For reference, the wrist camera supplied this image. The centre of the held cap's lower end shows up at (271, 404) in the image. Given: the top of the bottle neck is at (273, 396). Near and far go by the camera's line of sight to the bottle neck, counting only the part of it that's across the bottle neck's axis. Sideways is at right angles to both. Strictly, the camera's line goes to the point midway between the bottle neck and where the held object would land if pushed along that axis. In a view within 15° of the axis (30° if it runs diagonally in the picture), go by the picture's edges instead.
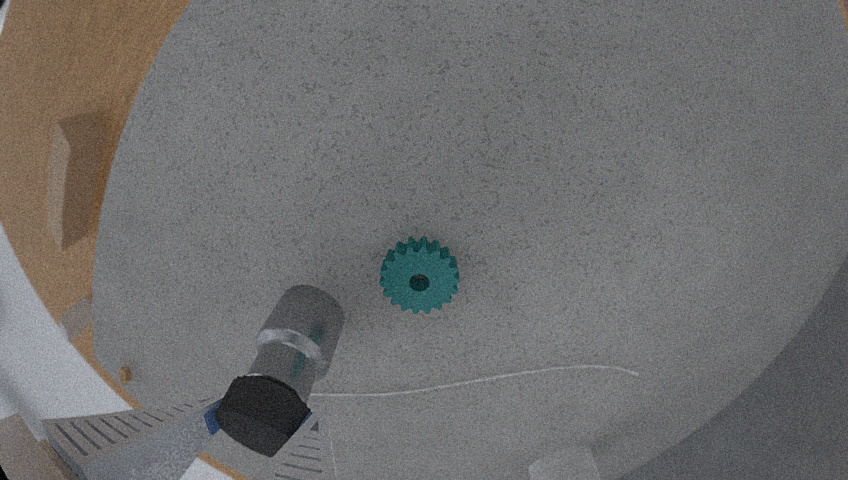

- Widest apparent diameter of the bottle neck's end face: 65 px
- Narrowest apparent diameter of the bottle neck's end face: 29 px
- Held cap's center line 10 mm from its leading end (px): (262, 425)
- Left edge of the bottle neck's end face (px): (244, 381)
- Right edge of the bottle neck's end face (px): (303, 410)
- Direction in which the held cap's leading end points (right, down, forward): [0.00, -0.42, 0.91]
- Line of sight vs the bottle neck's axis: 62°

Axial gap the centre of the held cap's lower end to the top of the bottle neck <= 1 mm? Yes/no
No
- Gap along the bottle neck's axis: 6.2 mm
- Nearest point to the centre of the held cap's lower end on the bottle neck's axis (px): (268, 408)
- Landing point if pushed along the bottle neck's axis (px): (276, 392)

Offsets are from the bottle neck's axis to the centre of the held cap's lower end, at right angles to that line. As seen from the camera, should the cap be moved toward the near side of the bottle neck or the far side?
far

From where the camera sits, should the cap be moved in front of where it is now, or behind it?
behind

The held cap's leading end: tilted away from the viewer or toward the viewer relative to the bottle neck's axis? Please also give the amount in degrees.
0°
